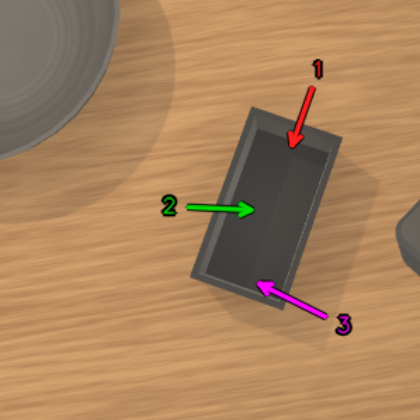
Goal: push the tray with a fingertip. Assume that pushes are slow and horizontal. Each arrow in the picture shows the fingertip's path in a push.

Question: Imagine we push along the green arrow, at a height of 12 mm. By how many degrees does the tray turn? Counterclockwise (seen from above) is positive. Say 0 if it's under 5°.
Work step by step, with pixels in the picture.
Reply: The push goes from [188, 207] to [251, 209].
In the picture, it goes mostly right.
The center of mass is at [267, 210].
The push's line passes through the center of mass.
Pushing right, through the center of mass, slides it with almost no turn.
Answer: 0
